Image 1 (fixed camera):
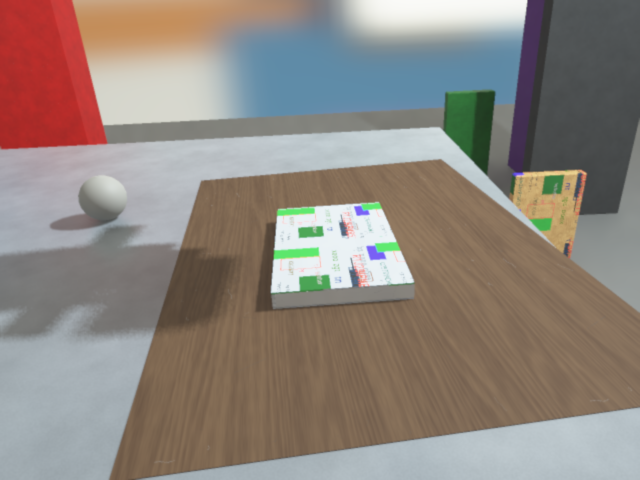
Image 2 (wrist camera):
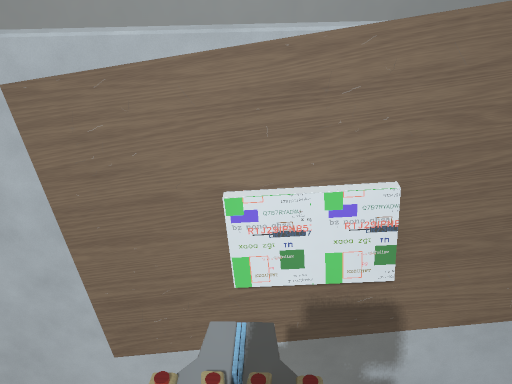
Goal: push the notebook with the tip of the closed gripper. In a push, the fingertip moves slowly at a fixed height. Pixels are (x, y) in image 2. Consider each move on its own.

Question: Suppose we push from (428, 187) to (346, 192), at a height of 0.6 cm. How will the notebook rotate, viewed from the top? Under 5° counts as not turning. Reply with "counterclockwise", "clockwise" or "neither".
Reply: counterclockwise

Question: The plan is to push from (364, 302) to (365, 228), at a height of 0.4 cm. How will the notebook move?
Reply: It slides, and turns counterclockwise by about 30° (seen from above).

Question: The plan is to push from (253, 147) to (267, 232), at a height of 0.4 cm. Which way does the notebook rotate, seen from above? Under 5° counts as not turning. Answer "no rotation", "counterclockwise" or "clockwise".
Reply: counterclockwise

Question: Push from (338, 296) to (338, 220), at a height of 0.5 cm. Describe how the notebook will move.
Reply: It slides, and turns counterclockwise by about 25° (seen from above).

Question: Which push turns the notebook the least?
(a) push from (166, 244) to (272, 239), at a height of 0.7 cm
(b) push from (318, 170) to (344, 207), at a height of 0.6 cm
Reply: (a)

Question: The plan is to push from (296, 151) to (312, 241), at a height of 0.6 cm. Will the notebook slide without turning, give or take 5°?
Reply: Yes

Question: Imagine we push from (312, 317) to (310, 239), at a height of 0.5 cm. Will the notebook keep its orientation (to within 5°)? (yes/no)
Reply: yes

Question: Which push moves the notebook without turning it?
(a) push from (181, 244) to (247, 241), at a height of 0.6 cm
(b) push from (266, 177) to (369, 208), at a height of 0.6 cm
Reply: (a)

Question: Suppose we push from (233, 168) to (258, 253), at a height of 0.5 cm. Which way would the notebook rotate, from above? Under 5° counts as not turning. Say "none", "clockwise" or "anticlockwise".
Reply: anticlockwise

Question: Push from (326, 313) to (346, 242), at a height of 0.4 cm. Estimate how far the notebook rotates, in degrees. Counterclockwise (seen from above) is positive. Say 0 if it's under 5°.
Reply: 21
